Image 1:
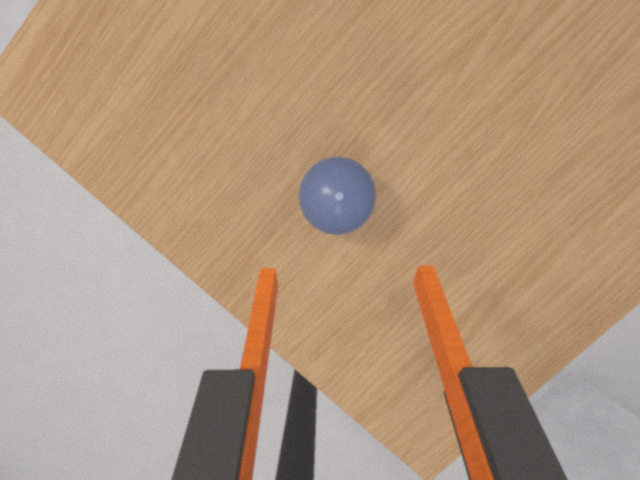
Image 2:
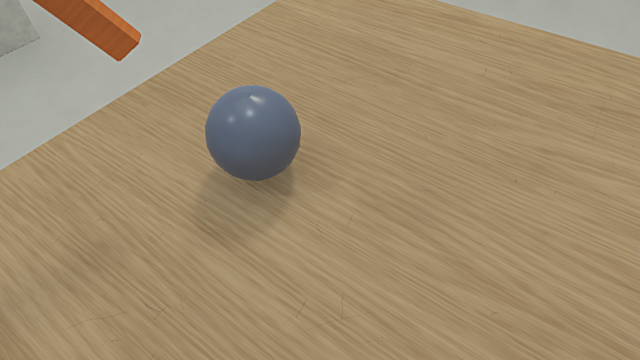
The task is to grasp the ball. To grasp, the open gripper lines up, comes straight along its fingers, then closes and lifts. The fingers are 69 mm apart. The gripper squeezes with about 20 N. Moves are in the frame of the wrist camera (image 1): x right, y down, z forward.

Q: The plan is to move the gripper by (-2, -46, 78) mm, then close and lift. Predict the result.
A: It's held firmly, and lifts cleanly.

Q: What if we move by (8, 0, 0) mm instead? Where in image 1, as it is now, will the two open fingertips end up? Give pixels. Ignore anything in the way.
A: (293, 275) and (432, 273)

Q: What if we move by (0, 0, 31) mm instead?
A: (284, 269) and (397, 267)
